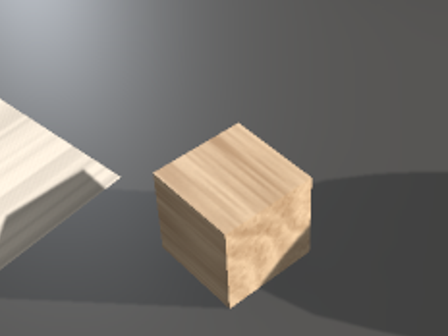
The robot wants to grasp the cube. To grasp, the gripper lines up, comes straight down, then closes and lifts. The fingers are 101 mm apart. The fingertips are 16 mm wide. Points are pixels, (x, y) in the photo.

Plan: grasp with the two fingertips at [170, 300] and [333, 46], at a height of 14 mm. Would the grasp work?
Yes
